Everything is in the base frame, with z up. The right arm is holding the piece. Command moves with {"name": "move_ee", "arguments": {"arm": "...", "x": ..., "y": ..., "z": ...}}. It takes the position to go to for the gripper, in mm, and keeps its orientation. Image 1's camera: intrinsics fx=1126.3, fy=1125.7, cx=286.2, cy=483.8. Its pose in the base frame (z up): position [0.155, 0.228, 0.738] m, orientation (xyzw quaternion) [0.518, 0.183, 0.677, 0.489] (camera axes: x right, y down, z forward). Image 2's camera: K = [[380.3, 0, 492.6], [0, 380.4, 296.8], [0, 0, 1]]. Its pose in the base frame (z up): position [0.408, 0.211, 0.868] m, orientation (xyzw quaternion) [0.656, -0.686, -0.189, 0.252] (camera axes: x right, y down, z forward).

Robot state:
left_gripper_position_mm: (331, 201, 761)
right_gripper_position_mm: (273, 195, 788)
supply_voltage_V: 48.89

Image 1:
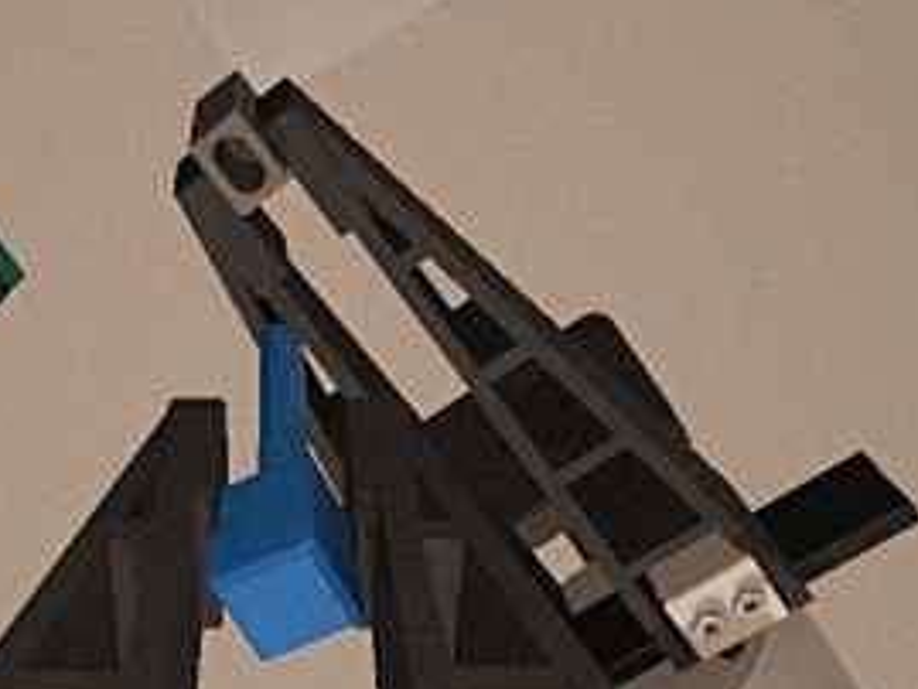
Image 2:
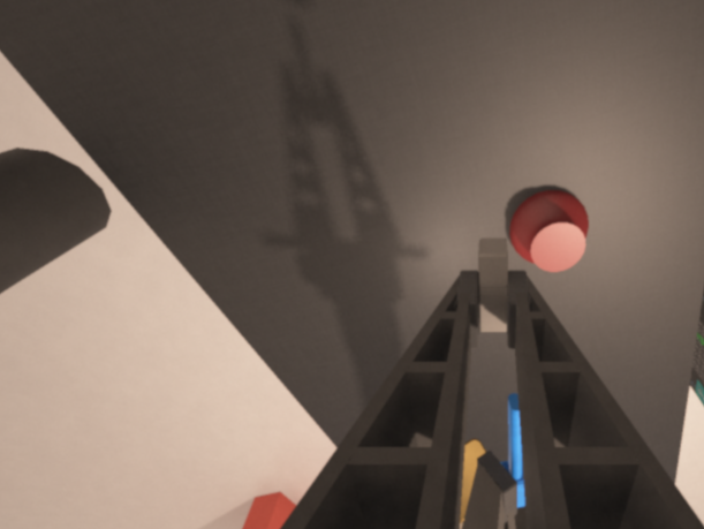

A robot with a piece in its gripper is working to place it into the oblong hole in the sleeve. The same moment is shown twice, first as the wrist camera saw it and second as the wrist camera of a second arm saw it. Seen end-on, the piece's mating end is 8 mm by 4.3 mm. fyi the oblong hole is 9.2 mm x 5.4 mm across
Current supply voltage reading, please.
48.89 V
